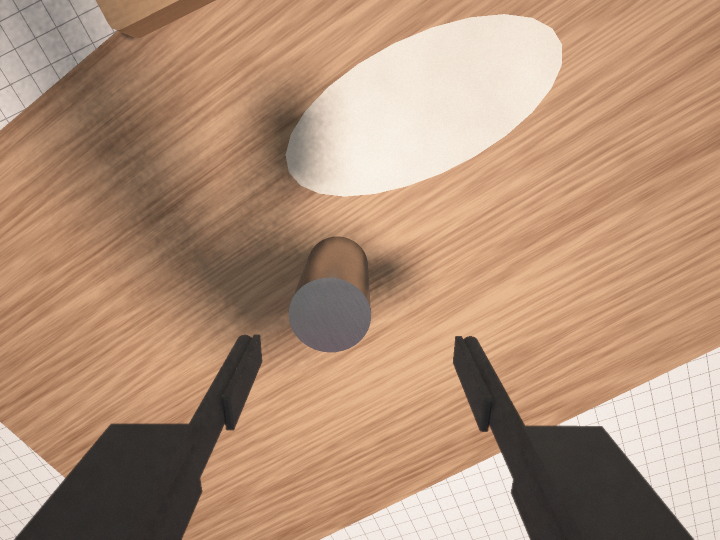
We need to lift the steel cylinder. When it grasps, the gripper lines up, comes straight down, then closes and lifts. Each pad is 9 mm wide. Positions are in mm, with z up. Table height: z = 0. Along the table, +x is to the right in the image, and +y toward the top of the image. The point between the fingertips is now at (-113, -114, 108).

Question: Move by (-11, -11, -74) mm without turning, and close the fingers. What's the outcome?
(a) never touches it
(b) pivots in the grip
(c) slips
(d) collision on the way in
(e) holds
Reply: e

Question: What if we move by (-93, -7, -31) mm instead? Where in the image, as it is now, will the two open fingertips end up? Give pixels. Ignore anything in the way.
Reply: (26, 320) and (177, 321)

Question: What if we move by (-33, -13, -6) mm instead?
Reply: (163, 374) and (340, 375)

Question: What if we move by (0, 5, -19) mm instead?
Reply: (273, 304) and (442, 305)

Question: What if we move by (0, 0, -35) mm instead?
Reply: (283, 299) and (432, 300)

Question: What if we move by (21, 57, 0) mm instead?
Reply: (329, 137) and (558, 139)

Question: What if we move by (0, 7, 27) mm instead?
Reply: (230, 381) and (483, 383)

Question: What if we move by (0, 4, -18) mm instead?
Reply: (273, 308) and (442, 310)

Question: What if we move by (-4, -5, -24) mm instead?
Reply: (266, 325) and (425, 326)
